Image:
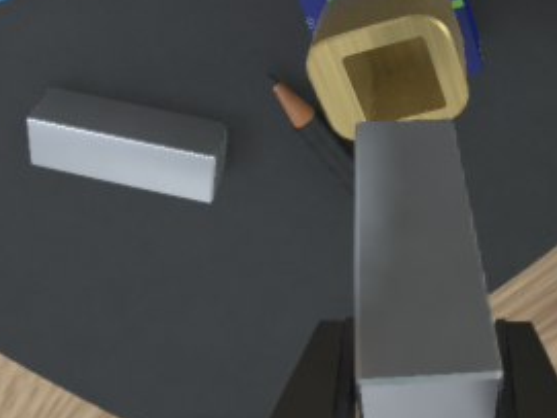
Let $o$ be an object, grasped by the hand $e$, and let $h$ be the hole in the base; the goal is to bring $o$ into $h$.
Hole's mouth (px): [395, 82]
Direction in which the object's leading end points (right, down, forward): [-0.08, -0.58, 0.81]
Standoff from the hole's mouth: 31.4 mm

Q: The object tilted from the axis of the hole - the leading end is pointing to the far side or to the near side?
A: Far side
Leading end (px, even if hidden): [404, 159]
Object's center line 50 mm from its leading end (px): [418, 309]

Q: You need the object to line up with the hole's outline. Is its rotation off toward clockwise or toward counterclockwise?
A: It's off toward clockwise.

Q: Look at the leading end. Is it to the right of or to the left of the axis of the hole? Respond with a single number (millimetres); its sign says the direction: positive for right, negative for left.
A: 3.6
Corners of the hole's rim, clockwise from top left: [340, 57], [423, 35], [448, 107], [368, 127]

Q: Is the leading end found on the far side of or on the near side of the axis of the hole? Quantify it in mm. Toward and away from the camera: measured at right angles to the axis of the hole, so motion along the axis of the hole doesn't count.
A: Far side, 2.6 mm

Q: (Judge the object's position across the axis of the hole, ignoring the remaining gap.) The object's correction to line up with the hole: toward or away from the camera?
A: Toward

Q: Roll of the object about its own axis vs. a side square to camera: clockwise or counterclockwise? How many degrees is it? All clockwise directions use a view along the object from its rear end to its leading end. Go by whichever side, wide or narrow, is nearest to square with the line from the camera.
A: Clockwise, 4 degrees
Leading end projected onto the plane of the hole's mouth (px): [407, 91]
